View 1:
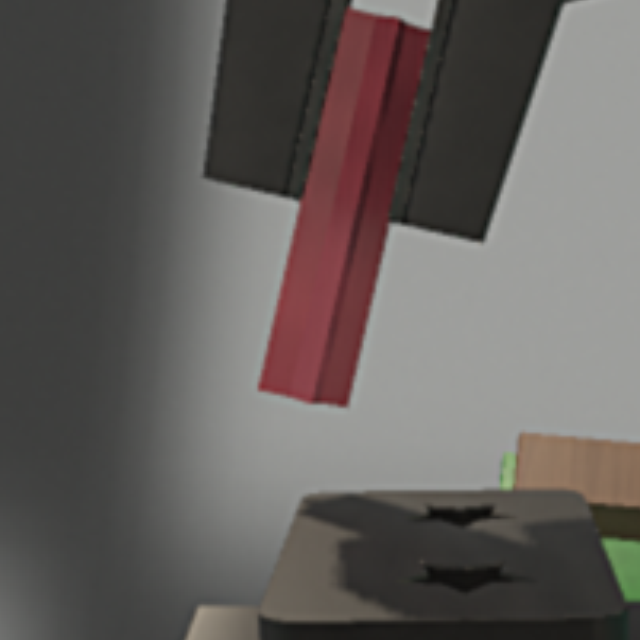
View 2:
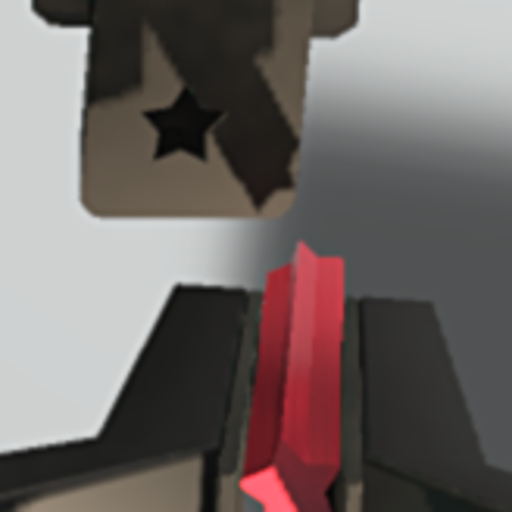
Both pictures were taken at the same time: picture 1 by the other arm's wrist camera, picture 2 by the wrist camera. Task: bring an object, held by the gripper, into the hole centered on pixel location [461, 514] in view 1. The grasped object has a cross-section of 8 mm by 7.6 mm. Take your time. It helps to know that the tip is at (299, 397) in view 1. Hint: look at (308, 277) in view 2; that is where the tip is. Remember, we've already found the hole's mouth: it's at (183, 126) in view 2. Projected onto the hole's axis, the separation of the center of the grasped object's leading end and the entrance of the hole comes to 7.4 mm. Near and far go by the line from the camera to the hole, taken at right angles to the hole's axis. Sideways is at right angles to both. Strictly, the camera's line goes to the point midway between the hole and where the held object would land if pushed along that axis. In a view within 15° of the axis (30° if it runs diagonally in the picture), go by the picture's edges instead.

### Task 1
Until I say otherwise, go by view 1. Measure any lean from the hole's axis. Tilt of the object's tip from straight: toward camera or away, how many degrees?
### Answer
Toward, 3°

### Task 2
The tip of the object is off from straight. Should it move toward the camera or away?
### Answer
away

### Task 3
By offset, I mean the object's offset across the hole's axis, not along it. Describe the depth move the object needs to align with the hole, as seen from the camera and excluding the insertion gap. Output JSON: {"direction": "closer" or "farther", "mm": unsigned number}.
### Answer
{"direction": "closer", "mm": 14}

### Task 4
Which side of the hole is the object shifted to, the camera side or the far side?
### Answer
The far side, 14 mm.

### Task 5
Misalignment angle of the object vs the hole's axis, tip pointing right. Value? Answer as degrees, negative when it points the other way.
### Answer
-14

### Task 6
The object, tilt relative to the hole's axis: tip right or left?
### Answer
left

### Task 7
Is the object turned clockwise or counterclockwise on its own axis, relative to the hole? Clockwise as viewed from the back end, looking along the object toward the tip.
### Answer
counterclockwise
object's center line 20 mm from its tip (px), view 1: (352, 165)
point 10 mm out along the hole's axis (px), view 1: (459, 386)
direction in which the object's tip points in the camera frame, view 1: [-0.23, 0.97, 0.04]
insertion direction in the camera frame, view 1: [0.01, 0.99, 0.11]
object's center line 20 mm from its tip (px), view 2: (300, 390)
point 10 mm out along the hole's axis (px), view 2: (192, 157)
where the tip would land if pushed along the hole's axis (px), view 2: (294, 247)
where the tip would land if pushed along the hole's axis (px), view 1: (301, 484)
